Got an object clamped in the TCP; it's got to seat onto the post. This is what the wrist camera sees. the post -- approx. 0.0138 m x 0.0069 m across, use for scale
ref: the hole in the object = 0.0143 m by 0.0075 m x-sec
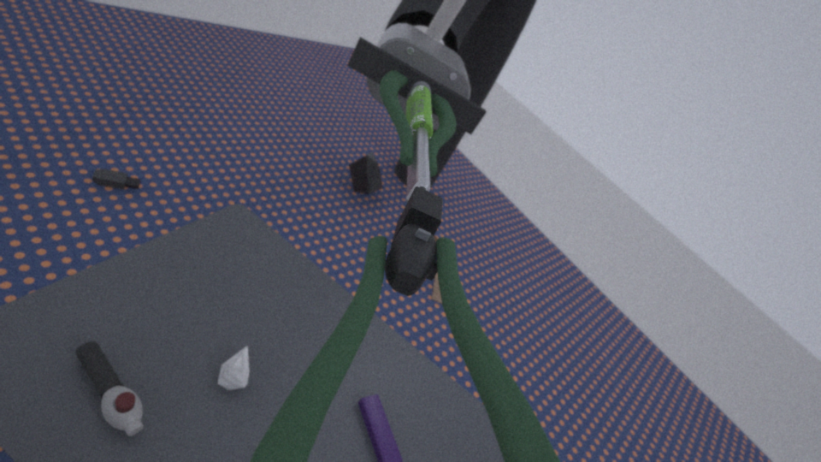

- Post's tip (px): (418,196)
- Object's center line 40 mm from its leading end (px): (409,266)
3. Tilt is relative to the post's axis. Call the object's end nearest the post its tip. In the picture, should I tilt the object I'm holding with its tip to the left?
Yes
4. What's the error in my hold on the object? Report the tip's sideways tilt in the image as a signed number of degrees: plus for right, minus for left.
4.9°
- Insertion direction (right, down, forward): [0.02, -0.59, 0.81]
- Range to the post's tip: 18.6 cm
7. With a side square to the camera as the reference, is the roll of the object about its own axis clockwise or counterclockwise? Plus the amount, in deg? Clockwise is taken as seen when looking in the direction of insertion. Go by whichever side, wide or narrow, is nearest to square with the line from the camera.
Clockwise, 15.2°
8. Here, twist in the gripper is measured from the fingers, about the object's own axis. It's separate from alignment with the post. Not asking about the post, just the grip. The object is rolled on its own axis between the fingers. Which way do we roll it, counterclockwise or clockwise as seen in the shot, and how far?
Counterclockwise, 23.3°
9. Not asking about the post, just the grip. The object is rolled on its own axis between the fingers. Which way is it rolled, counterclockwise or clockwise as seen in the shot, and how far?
Clockwise, 23.3°
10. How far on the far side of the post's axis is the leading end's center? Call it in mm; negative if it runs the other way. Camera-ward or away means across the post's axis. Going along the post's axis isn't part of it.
-1.4
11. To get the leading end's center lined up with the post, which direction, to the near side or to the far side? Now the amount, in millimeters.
Far side, 1.4 mm
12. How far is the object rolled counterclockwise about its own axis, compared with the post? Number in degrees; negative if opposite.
5.1
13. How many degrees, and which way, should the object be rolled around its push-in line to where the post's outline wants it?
5.1° clockwise.
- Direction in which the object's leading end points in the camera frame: [0.10, -0.49, 0.87]
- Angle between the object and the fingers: 8.2°
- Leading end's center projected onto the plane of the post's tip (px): (419,193)
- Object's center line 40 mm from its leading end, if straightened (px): (419,278)
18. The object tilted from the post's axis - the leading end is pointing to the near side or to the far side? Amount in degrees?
Far side, 6.6°
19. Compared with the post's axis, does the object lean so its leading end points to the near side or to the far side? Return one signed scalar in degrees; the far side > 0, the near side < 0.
6.6
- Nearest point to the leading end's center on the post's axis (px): (417,214)
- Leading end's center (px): (419,211)
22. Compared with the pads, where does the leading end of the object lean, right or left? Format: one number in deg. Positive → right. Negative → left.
5.1
